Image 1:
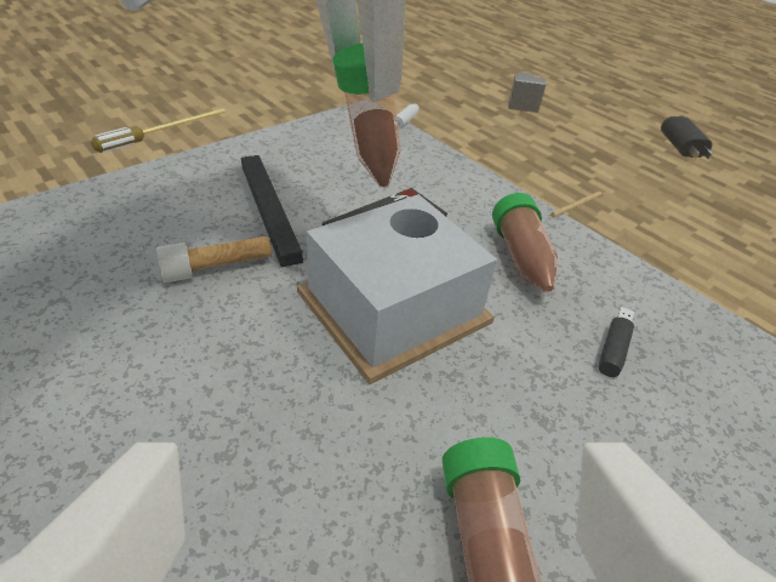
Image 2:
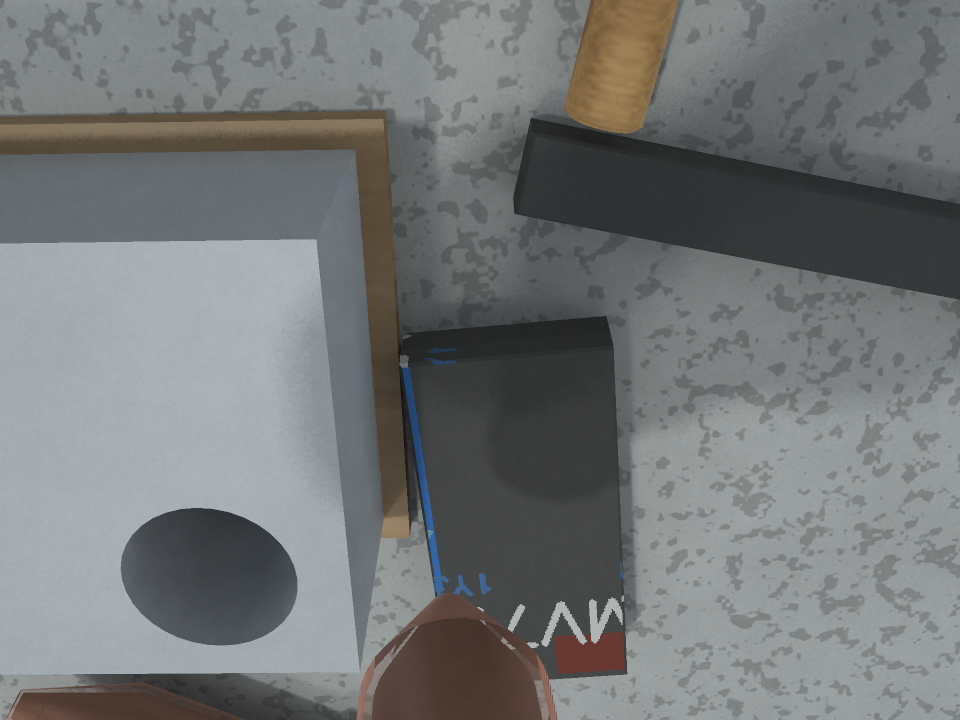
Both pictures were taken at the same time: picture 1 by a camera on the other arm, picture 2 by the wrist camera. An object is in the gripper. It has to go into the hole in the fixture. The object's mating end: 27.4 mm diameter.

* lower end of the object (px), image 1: [384, 185]
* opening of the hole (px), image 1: [414, 222]
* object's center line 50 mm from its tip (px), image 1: [372, 113]
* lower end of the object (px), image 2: [448, 611]
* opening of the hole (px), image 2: [209, 579]
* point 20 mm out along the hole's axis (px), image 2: [175, 669]
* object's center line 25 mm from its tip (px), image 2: [455, 705]
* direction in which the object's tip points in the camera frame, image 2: [-0.07, -0.29, 0.96]
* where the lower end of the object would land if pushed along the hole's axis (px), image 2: [449, 600]
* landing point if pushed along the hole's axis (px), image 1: [383, 188]

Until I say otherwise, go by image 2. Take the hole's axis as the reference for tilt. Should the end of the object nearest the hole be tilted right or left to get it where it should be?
right

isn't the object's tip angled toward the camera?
no

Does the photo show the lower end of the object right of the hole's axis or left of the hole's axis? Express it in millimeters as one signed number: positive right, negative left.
+40

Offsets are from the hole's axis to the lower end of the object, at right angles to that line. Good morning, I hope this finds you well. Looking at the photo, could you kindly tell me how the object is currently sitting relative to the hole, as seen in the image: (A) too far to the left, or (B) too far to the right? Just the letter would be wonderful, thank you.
B
